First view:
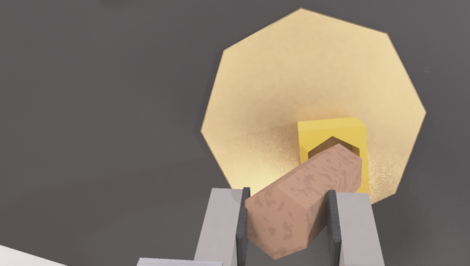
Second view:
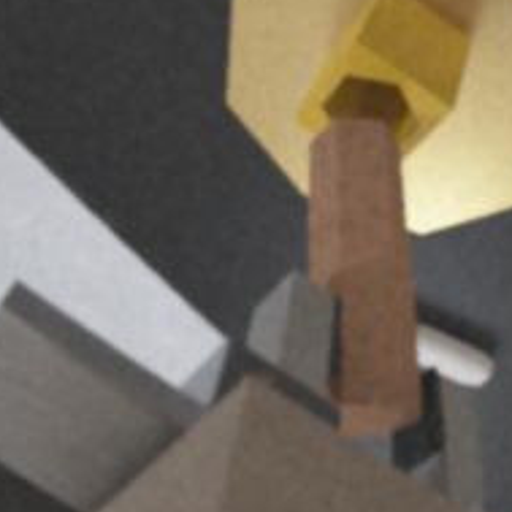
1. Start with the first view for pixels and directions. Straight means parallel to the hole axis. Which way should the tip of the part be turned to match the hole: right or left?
Left

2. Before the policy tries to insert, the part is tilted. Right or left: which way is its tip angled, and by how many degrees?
Right, 21 degrees

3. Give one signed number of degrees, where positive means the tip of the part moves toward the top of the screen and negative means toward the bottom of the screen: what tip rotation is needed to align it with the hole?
-2

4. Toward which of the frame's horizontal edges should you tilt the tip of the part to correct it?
Toward the bottom edge

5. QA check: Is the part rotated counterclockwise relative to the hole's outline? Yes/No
No

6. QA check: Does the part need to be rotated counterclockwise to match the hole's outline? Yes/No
Yes

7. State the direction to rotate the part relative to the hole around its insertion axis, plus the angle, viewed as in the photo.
counterclockwise, 6°
